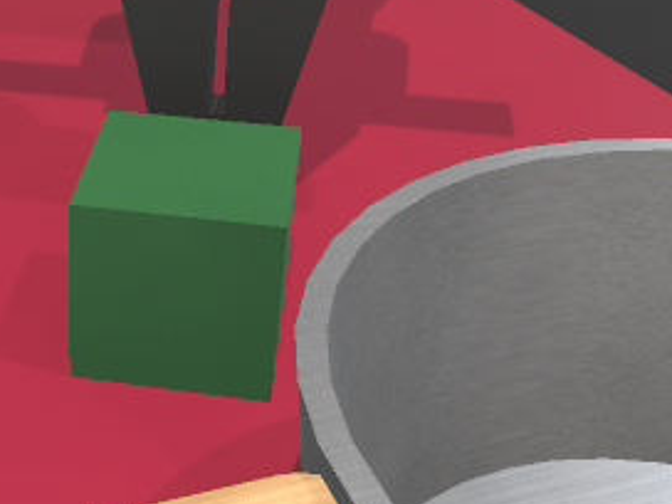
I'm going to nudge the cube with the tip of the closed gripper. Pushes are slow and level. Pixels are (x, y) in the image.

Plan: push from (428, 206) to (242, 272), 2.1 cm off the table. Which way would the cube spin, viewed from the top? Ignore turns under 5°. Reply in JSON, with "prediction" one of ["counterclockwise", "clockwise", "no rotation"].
{"prediction": "clockwise"}
